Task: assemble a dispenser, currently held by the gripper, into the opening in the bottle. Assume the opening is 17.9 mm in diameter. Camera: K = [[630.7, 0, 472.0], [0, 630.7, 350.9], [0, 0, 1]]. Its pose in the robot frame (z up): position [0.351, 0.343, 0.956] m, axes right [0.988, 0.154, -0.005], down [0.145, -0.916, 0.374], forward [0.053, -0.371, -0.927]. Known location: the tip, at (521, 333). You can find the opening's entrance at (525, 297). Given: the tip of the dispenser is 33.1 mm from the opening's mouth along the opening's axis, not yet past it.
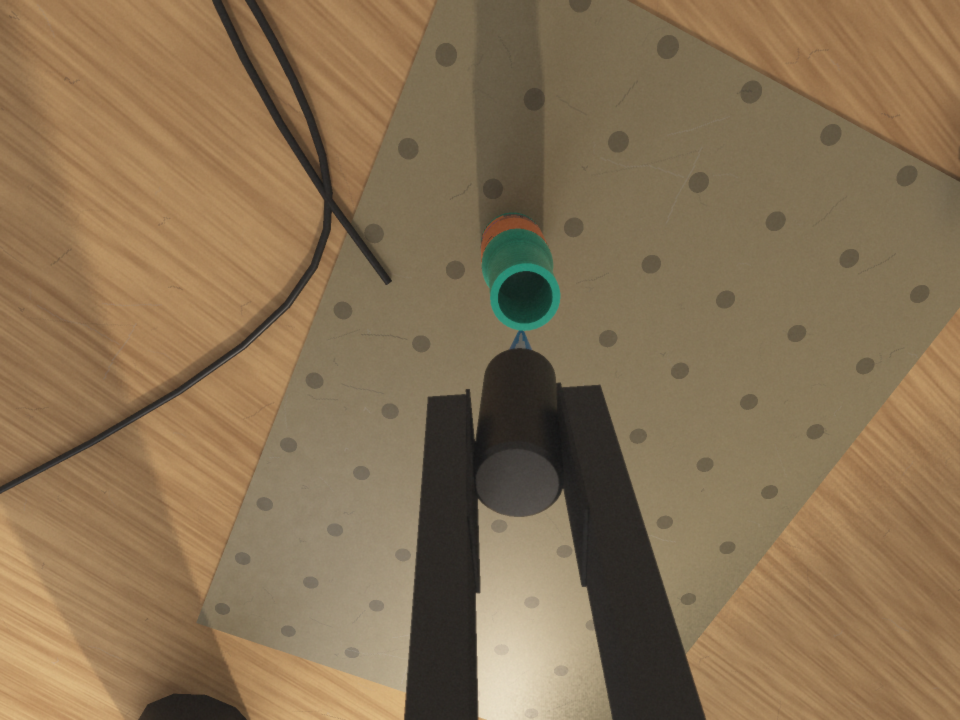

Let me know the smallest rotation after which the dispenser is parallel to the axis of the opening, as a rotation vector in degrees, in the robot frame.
[-4, 4, 0]
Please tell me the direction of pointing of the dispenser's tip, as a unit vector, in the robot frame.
[0.06, 0.08, -0.99]
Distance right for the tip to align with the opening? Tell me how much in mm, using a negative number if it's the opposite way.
3.5
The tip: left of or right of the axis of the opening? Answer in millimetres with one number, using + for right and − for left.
-3.5
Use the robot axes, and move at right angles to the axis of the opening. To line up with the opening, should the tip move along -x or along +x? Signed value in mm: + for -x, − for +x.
-3.5
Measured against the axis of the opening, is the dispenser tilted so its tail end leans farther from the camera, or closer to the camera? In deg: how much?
3° farther
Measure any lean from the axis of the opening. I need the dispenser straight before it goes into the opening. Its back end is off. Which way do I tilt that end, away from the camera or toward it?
Toward the camera.
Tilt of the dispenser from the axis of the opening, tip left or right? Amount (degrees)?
5° right
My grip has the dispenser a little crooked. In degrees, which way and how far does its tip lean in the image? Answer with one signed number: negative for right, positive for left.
-5°
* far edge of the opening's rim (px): (530, 322)
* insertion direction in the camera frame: [0.00, -0.37, 0.93]
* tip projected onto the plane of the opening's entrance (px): (514, 298)
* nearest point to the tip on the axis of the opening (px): (533, 333)
